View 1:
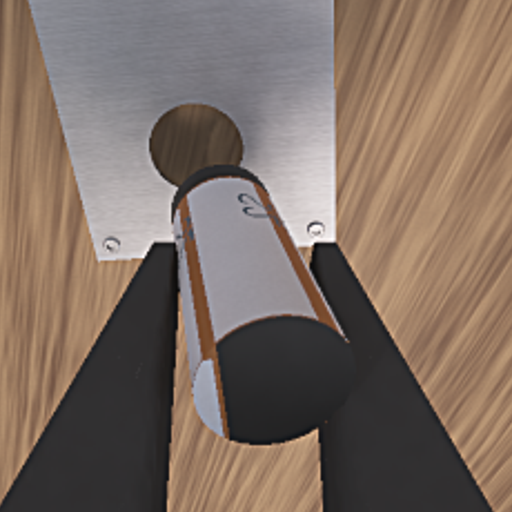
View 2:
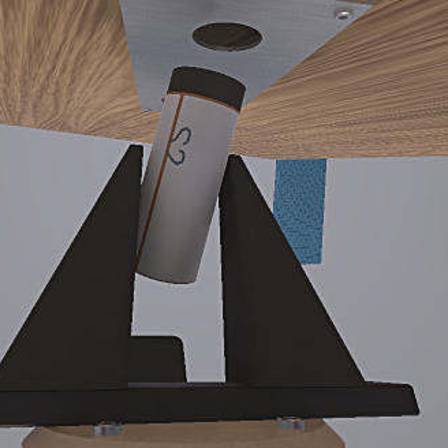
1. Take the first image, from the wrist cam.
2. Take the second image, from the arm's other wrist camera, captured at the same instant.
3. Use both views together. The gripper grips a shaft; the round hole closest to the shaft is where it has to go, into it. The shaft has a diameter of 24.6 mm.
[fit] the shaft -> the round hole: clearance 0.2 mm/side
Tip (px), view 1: [221, 212]
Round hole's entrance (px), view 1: [196, 149]
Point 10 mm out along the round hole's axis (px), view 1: [193, 164]
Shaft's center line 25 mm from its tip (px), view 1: [237, 261]
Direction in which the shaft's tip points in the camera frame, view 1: [-0.17, -0.46, 0.87]
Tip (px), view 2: [209, 81]
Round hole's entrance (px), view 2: [226, 38]
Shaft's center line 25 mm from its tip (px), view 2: [189, 155]
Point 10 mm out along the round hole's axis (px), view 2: [224, 65]
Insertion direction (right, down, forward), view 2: [0.09, -0.99, 0.08]
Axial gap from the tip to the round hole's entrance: 19.0 mm
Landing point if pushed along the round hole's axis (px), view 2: [213, 25]
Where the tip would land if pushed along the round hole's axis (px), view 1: [223, 179]
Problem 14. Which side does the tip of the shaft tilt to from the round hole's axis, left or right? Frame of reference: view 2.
Right
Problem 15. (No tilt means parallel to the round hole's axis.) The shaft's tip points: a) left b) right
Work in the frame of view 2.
b
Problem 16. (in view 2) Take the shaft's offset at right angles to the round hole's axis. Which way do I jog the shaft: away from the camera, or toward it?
away
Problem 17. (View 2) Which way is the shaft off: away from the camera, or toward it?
toward
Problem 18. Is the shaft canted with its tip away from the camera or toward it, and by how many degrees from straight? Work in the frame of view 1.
Tip away from the camera, 5°
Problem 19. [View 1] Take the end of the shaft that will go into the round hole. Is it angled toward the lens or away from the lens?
Away from the lens
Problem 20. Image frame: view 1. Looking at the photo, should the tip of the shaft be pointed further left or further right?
It should be pointed further right.
